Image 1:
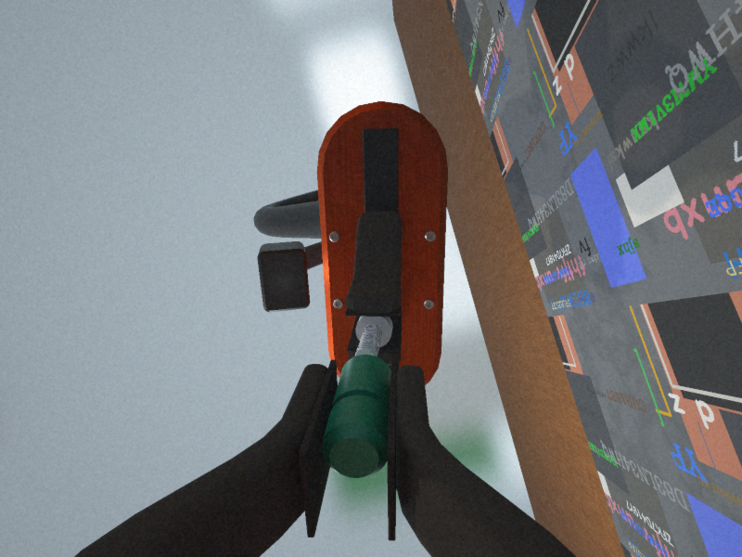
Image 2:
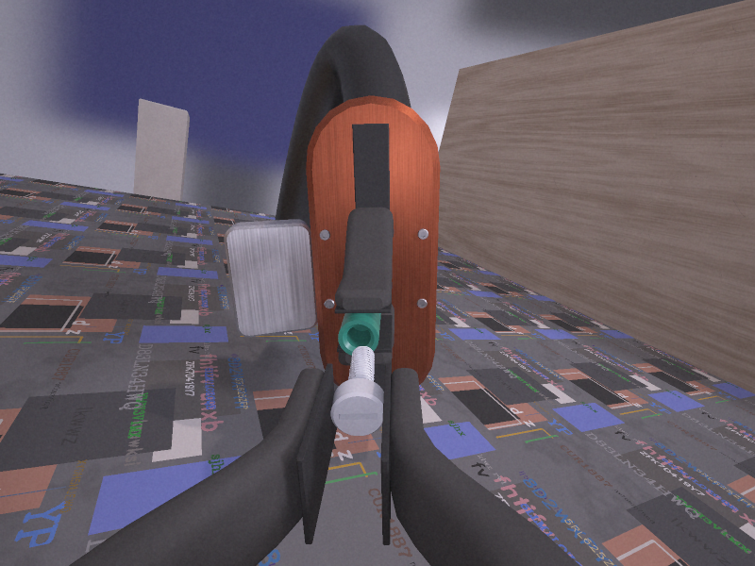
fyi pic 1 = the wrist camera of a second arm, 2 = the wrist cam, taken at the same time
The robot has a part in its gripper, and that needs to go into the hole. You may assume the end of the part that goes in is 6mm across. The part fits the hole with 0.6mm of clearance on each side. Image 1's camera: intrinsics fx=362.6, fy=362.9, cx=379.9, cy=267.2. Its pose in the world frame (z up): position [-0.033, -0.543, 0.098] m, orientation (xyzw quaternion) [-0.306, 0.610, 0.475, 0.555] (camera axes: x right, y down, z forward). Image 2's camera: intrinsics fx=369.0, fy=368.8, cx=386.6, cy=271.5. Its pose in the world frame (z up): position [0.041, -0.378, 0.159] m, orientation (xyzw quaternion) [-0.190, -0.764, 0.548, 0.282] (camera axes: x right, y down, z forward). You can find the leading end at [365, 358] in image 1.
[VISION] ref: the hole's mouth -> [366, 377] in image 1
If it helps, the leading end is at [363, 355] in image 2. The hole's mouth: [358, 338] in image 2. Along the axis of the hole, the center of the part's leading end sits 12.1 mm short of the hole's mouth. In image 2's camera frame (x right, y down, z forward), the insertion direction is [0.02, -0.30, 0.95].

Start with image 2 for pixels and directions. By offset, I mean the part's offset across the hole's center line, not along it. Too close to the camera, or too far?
Too close.
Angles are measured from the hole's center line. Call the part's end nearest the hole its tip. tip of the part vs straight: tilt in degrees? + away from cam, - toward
-2.9°
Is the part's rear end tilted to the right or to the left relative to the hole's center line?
right
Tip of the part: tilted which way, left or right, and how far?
2.7° to the left
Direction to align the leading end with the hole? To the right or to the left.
left
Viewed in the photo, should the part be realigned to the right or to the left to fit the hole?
Left
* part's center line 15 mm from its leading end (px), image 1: [372, 334]
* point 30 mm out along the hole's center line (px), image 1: [375, 321]
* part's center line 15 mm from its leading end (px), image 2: [360, 393]
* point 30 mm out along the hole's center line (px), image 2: [345, 403]
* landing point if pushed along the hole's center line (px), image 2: [366, 333]
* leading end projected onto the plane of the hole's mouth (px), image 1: [360, 386]
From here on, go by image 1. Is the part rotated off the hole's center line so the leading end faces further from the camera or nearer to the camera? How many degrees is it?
1.4° nearer
